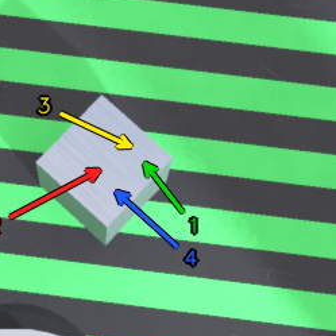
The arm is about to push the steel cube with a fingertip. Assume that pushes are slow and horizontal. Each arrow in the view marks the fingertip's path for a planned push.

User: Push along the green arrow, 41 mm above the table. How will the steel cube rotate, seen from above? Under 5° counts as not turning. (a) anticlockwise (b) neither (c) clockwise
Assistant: a
